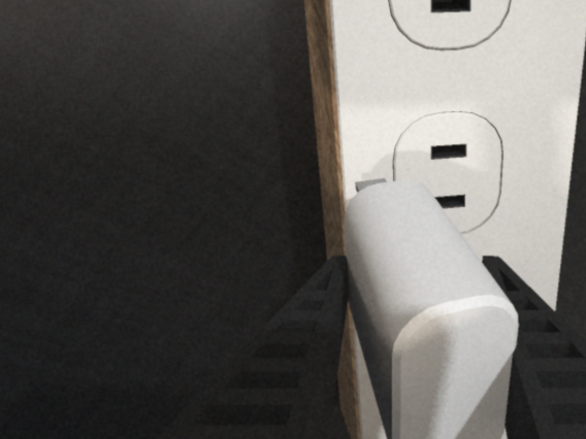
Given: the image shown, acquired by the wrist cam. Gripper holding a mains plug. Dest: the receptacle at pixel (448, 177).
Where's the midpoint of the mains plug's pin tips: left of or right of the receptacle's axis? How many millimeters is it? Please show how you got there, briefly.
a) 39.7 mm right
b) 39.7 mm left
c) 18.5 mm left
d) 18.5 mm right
Tip at (370, 208), receptacle at (448, 177)
Gap along the axis ≈ 5.7 mm
Pushed straight in, it lands at (368, 196)
Its miss has a component of 82.0 px left
Scale that way ≈ 4.44 px/mm
Offset = 82.0 / 4.44 = 18.5 mm
Answer: c
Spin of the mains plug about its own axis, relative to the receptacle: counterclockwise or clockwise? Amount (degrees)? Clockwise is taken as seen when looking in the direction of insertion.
clockwise, 1°
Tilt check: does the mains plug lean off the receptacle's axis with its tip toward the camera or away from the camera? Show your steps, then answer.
Tip at (370, 208)
30 mm back along its center line: (412, 301)
If it were straight, that would be at (381, 303)
The difference has a component of 8.7 px away from the camera
At about 5.08 px/mm, that's 8.7 / 5.08 = 1.7 mm
Its rear end leans asin(1.7 / 30) = 3° that way, so its tip points toward the camera
Answer: toward
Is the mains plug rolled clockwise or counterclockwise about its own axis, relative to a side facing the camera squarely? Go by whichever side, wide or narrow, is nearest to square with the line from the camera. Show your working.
Across its tip, its midline runs from (355, 211) to (384, 206)
Square to the camera, that would run from (356, 215) to (383, 202)
So it's rolled about 20° clockwise
Answer: clockwise
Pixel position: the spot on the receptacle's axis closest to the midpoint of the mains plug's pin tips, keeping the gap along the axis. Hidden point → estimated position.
(454, 188)
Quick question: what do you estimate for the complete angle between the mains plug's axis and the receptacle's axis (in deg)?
10°
